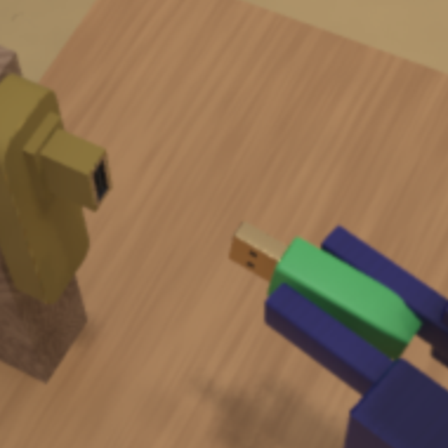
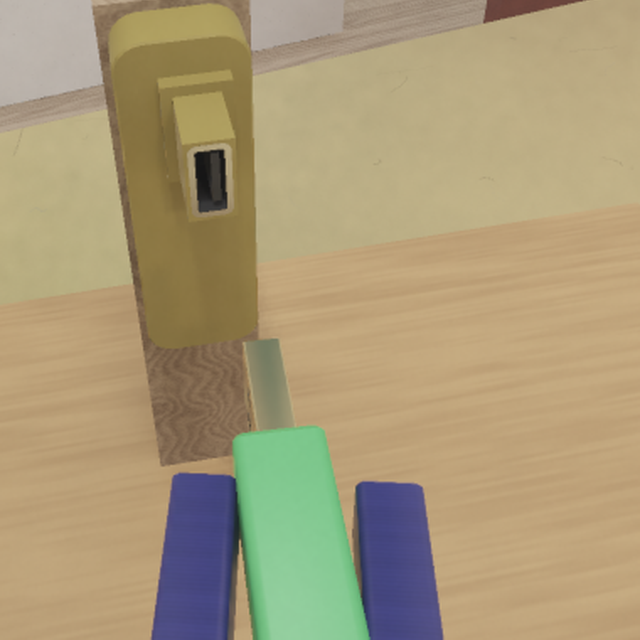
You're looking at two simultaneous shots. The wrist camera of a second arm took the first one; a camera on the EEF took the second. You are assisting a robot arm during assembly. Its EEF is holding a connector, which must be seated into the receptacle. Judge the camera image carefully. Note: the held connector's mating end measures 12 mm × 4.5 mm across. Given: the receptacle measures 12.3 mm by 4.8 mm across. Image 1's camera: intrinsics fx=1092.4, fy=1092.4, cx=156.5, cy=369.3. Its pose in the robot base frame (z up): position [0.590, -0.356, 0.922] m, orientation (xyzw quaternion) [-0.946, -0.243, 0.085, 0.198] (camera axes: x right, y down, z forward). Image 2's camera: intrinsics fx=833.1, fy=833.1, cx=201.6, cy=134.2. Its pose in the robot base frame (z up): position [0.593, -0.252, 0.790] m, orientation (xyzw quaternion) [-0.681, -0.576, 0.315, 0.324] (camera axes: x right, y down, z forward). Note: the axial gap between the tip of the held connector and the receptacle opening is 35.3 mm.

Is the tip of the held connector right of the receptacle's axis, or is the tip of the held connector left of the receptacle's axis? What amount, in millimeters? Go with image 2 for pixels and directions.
Right, 0.8 mm
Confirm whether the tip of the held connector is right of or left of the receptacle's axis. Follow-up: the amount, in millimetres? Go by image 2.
Right, 0.8 mm
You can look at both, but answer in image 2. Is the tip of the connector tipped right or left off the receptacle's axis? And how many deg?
Right, 4°
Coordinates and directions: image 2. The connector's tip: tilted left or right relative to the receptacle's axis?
Right
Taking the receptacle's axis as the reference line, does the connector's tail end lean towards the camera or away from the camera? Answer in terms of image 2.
Away
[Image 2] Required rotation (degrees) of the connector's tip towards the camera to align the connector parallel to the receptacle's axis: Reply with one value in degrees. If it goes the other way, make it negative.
-7
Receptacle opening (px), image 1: (100, 181)
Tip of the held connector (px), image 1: (235, 239)
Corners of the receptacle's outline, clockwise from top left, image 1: (102, 158), (108, 188), (98, 203), (92, 173)
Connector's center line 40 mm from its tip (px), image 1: (389, 328)
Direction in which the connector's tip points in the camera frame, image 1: [-0.84, -0.51, 0.16]
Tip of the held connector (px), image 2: (261, 365)
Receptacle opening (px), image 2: (211, 181)
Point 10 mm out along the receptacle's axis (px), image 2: (221, 224)
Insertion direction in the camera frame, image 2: [-0.14, -0.58, 0.80]
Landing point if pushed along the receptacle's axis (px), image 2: (217, 184)
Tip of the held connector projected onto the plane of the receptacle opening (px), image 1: (102, 180)
